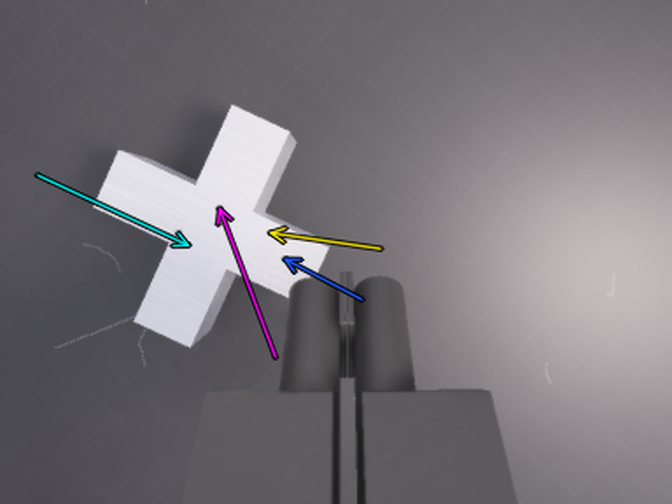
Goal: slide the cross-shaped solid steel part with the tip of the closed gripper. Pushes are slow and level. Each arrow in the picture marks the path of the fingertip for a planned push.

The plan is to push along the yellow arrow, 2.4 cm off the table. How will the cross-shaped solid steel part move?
It slides along with almost no turn.
